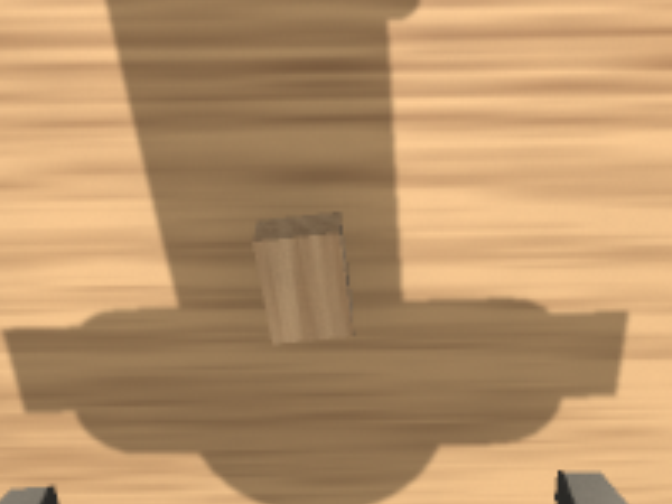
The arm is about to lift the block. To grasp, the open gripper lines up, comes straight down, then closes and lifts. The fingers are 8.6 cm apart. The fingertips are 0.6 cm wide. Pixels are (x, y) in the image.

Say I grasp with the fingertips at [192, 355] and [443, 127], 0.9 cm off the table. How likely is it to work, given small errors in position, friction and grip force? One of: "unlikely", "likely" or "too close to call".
too close to call
